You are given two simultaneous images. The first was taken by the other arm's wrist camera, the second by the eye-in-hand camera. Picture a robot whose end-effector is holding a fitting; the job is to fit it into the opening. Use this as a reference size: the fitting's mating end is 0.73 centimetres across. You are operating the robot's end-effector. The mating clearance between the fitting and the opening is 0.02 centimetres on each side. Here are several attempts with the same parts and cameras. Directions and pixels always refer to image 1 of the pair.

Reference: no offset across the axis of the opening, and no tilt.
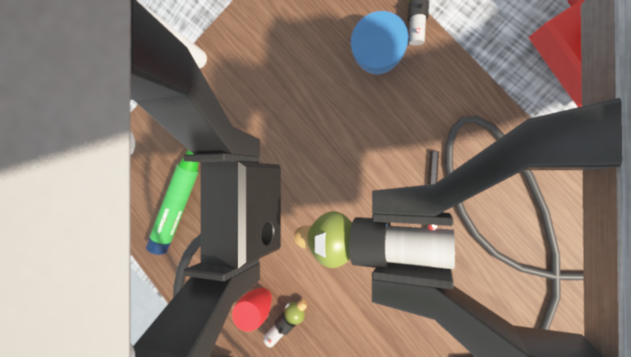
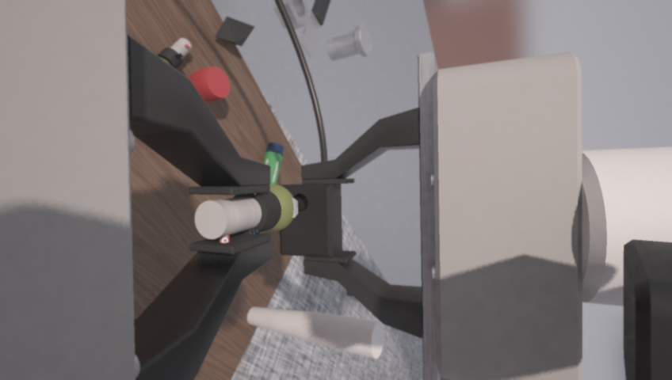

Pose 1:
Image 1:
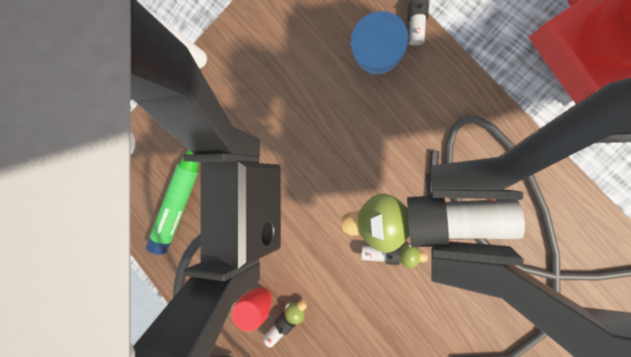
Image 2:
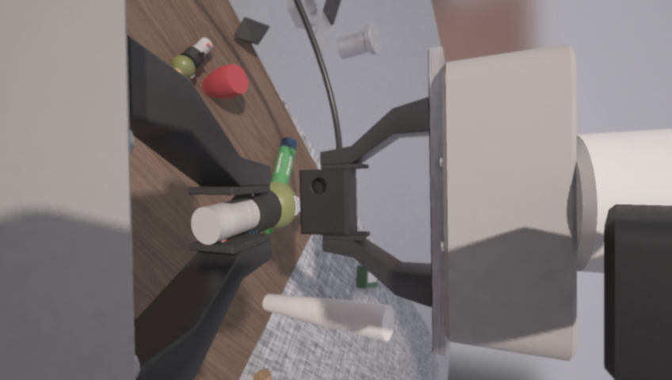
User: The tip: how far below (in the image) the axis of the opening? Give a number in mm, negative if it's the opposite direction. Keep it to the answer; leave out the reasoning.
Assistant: -4.9
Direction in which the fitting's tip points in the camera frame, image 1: [-0.94, 0.08, 0.32]

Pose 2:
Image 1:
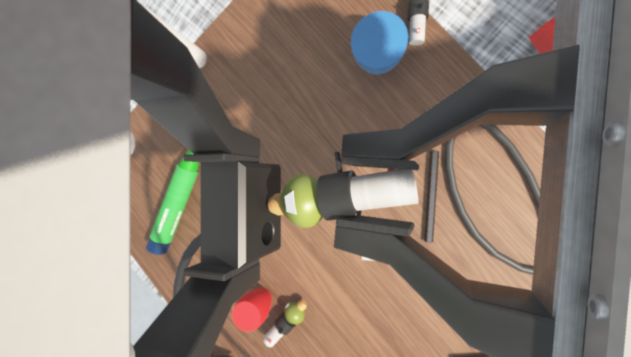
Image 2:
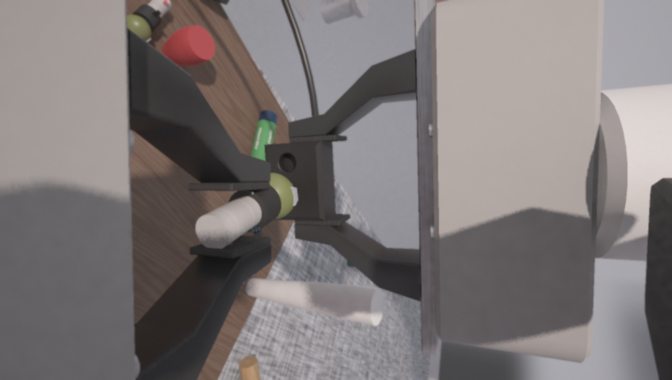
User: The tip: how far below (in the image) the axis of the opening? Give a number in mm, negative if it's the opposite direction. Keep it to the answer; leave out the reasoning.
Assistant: -9.6
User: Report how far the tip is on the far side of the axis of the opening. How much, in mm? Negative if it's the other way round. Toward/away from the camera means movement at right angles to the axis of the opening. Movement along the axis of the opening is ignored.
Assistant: -2.1
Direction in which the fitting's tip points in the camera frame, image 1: [-0.92, 0.16, 0.36]

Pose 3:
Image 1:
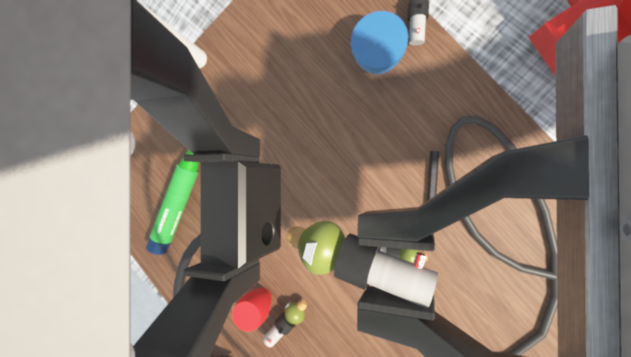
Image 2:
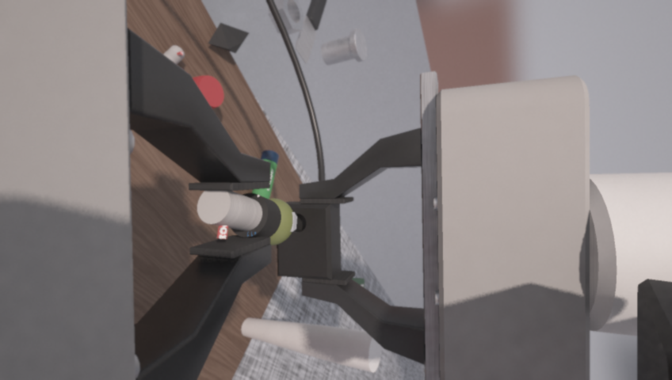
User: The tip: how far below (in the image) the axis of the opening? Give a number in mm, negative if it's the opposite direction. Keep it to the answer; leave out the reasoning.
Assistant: -0.4
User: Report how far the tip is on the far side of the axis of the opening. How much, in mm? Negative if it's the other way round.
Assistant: 1.7
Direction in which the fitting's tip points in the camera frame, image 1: [-0.89, -0.27, 0.37]

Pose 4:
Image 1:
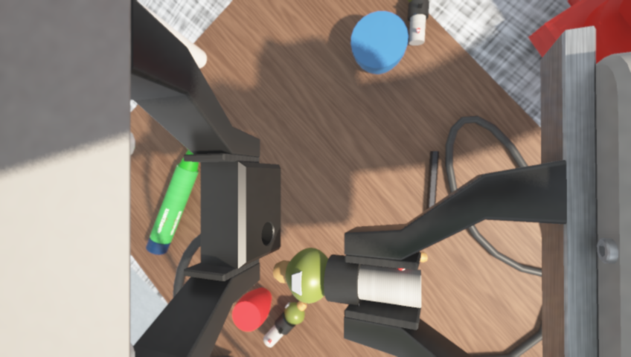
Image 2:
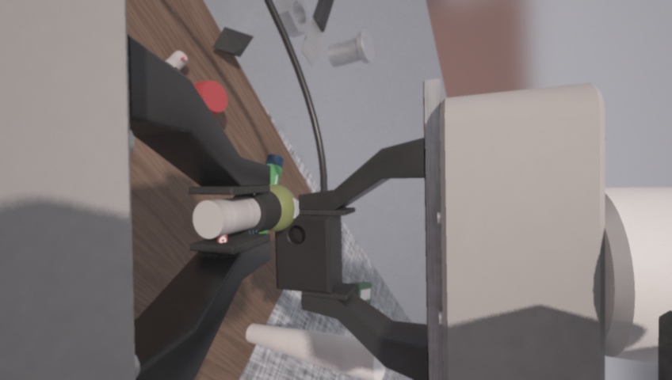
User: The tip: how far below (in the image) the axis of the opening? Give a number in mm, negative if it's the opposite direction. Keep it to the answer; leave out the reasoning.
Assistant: 11.8
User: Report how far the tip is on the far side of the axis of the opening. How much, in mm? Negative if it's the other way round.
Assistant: 4.6
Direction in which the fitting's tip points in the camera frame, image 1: [-0.94, 0.00, 0.34]
